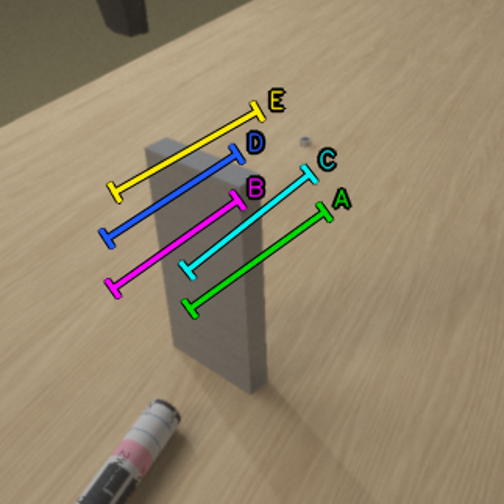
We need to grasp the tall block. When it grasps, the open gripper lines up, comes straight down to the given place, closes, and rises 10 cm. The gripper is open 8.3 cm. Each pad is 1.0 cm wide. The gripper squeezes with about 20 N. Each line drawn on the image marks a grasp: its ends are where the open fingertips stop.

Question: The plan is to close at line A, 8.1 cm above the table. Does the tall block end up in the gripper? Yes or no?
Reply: Yes
